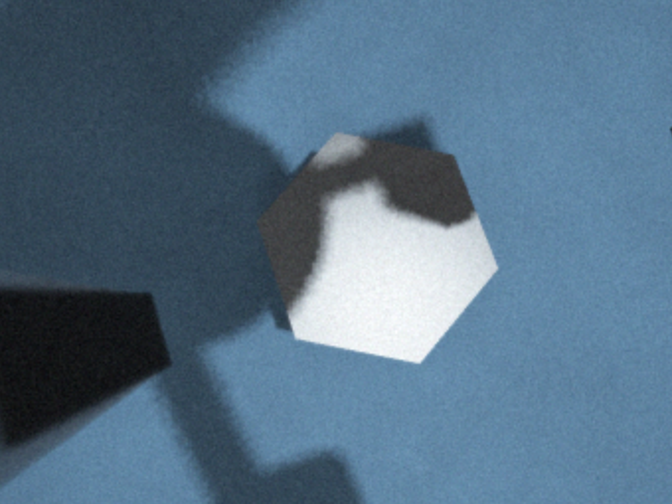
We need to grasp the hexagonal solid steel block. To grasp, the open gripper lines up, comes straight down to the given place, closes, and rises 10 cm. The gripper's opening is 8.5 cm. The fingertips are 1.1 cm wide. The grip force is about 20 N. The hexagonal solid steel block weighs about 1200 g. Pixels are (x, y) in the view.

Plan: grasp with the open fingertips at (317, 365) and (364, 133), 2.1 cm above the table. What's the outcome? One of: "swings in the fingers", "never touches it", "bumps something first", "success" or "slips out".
success
